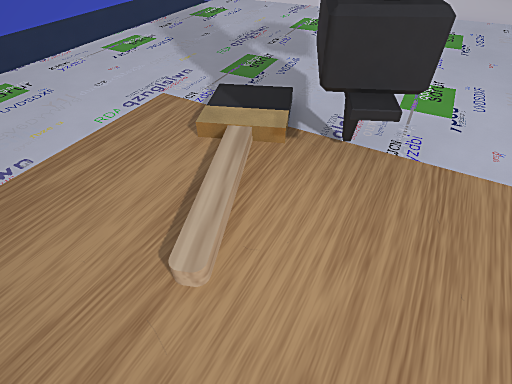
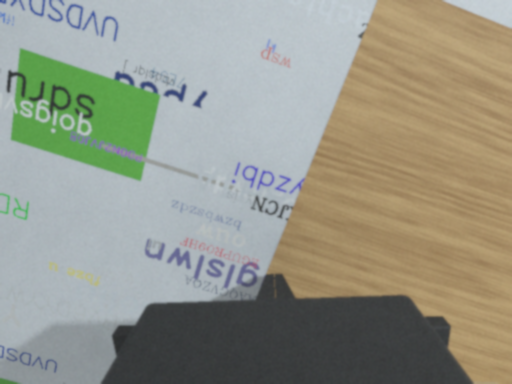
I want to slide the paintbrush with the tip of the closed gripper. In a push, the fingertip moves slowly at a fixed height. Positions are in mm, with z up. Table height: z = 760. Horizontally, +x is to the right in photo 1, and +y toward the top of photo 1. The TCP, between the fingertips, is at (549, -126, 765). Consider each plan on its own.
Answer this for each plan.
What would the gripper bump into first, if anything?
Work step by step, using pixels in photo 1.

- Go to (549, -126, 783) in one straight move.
Path of the gripper's tip: (346, 139) to (351, 115)
Height above the table: 5 mm to 23 mm
Nothing is in the way.
Answer: Nothing

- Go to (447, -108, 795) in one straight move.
Path of the gripper's tip: (346, 139) to (202, 89)
Height above the table: 5 mm to 35 mm
Nothing is in the way.
Answer: Nothing
